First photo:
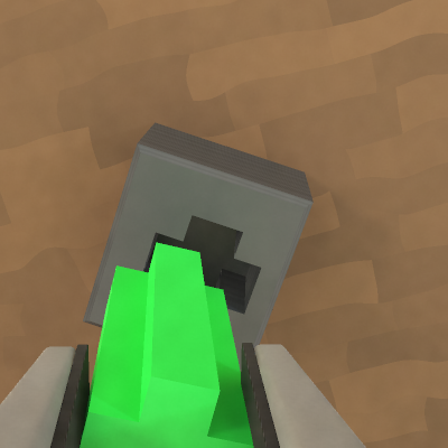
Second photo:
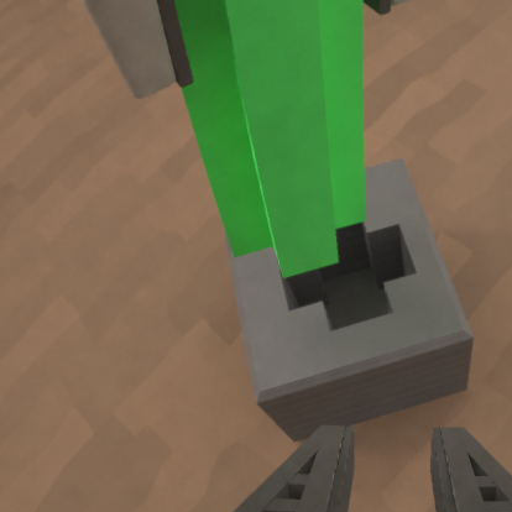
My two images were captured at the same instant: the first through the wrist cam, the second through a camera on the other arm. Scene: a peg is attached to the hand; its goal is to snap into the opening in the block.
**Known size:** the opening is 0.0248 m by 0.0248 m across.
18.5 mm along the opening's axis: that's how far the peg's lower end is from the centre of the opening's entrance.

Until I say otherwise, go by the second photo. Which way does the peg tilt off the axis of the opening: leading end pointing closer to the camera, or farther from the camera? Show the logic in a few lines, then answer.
If it were straight, the peg would be seen about 38° from end-on
It's seen about 41° from end-on
Its tail end leans 41 - 38 = 3° farther from the camera, so its leading end points closer to the camera
Final answer: Closer

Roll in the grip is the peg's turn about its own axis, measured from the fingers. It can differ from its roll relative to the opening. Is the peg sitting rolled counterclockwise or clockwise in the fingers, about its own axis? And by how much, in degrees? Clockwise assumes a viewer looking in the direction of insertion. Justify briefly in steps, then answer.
Across its leading end, its midline runs from (229, 237) to (357, 201)
Square in the fingers, that would run from (234, 248) to (351, 191)
So it's rolled about 14° clockwise
Final answer: Clockwise, 14°

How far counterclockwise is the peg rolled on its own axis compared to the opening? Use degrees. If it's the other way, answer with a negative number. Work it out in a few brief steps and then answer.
Across its leading end, its midline runs from (229, 237) to (357, 201)
Matched to the opening, that would run from (228, 234) to (358, 204)
So it's rolled about 4° counterclockwise
Final answer: 4

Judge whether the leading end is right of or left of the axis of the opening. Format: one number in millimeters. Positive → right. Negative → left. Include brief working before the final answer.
Leading end at (293, 218), opening at (345, 265)
Gap along the axis ≈ 18.5 mm
Pushed straight in, it lands at (315, 275)
Its miss has a component of 31.4 px left
Scale that way ≈ 5.28 px/mm
Offset = 31.4 / 5.28 = 5.9 mm
Final answer: -5.9

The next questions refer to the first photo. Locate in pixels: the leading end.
(164, 298)

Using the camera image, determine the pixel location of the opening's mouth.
(200, 273)

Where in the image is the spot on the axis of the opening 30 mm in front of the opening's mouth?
(188, 332)

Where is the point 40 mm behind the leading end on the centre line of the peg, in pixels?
(164, 403)

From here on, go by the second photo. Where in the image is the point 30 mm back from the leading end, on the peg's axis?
(269, 67)

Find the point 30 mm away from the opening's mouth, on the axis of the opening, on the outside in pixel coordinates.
(316, 162)

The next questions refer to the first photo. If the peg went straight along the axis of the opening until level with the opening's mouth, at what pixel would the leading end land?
(175, 265)
